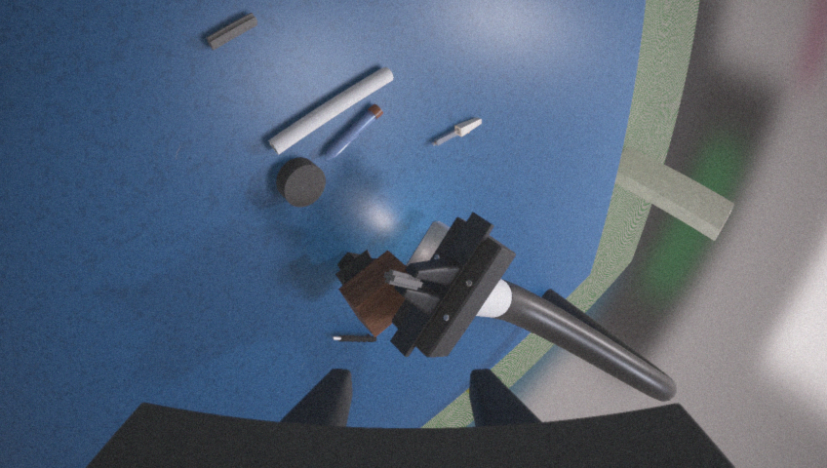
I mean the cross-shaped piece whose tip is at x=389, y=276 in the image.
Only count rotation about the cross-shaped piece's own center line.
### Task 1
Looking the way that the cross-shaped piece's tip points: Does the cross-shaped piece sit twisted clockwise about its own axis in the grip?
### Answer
Yes
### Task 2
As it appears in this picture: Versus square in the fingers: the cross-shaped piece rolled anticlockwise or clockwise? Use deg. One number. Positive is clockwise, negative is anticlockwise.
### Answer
-16
